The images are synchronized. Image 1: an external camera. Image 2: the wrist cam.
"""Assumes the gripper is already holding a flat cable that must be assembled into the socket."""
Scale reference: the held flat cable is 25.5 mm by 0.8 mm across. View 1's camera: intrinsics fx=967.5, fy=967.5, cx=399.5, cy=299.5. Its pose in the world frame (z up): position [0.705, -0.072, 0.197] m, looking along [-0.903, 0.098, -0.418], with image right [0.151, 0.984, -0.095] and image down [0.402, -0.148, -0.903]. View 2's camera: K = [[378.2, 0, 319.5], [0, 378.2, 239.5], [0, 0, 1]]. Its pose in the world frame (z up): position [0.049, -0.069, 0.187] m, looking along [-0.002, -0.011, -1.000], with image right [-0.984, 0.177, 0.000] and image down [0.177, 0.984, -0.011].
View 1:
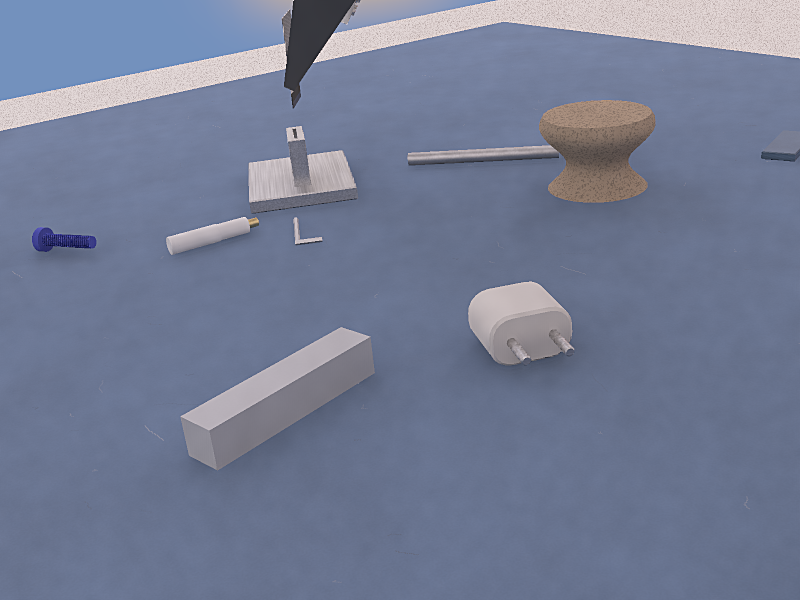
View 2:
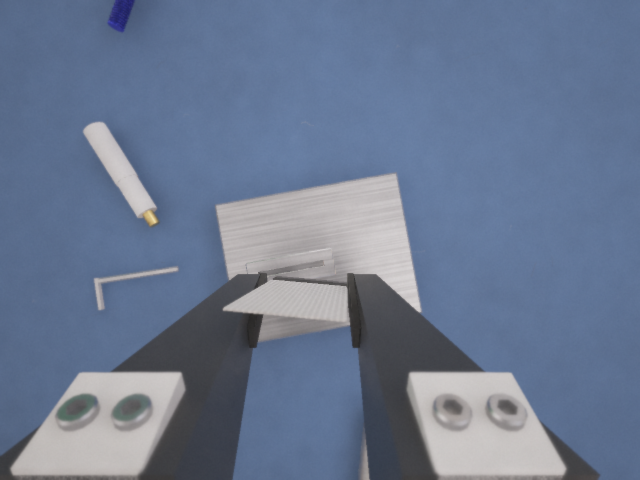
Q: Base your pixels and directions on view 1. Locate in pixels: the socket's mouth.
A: (295,133)
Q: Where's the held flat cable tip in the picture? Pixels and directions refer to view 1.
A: (296,102)
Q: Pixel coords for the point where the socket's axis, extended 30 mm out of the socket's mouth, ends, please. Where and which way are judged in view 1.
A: (288,88)
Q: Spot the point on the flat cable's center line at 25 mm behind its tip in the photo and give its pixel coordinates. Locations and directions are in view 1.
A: (292,65)
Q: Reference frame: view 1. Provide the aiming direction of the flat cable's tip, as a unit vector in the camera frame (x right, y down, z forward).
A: [0.07, 0.87, 0.49]
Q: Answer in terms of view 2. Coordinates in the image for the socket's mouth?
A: (290,268)
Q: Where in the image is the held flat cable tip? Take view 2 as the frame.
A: (312,280)
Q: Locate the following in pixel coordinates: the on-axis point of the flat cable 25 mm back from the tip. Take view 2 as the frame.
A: (303,290)
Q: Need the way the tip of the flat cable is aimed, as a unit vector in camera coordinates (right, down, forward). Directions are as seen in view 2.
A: [0.08, -0.02, 1.00]
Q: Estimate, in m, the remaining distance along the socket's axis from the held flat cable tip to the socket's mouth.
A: 0.0186 m
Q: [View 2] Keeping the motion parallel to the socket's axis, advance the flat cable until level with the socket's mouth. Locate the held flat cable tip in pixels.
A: (313,275)
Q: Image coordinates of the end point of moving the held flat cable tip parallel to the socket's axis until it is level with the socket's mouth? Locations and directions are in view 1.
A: (300,129)
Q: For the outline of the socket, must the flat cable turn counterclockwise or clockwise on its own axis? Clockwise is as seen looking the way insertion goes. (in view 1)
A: Counterclockwise
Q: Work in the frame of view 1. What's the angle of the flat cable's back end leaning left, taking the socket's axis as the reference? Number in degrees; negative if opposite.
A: -1
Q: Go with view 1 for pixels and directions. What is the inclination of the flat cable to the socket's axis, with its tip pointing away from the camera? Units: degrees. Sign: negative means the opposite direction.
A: 5
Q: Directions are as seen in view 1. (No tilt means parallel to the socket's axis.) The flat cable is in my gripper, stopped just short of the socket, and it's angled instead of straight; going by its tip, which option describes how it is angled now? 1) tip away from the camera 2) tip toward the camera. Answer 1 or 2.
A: 1
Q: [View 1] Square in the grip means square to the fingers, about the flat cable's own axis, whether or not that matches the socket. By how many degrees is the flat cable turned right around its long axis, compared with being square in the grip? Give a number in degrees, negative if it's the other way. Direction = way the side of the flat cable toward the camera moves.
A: -5
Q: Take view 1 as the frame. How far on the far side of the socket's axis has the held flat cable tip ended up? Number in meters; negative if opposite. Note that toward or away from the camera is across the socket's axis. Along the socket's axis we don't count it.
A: 0.0086
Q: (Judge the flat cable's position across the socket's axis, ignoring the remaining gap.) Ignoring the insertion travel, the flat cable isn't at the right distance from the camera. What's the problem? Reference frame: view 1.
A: It's too far from the camera.
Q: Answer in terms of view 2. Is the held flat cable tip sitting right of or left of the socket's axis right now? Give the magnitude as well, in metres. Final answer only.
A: 0.0091 m right
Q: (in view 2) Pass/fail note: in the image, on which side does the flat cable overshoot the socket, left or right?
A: Right
